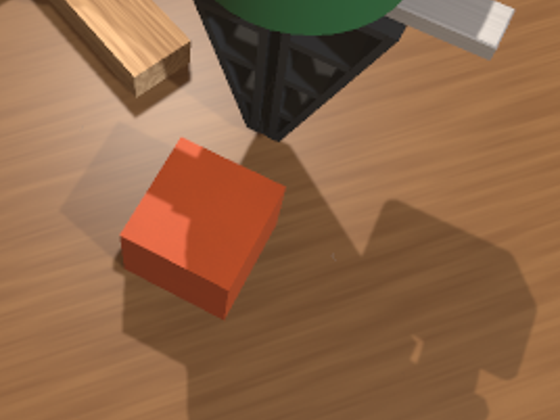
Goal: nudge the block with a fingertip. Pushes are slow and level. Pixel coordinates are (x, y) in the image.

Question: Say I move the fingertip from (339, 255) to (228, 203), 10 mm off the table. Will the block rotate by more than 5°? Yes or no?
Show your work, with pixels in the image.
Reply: In the image, it goes mostly left.
The center of mass is at (202, 229). Projected to the push's height, it's at (202, 234).
The push's line passes above the center of mass.
Pushing left, above the center of mass, turns it counterclockwise.
Answer: Yes
